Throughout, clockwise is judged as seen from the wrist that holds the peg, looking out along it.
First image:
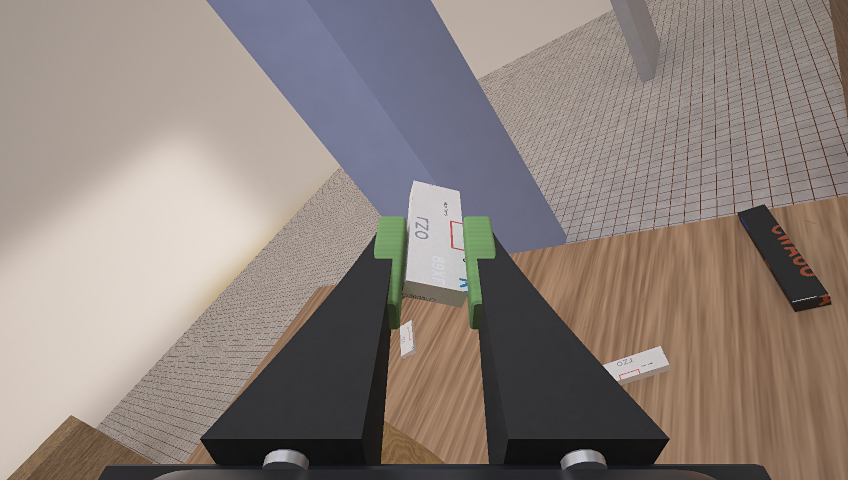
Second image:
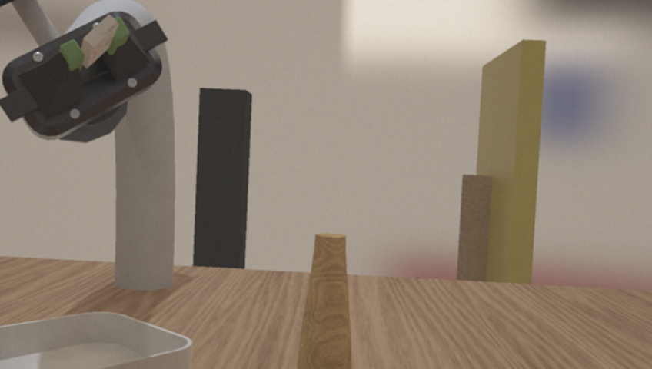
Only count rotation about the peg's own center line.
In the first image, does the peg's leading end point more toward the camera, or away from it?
Away
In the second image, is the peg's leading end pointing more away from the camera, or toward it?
Toward
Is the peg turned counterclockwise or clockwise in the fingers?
Clockwise
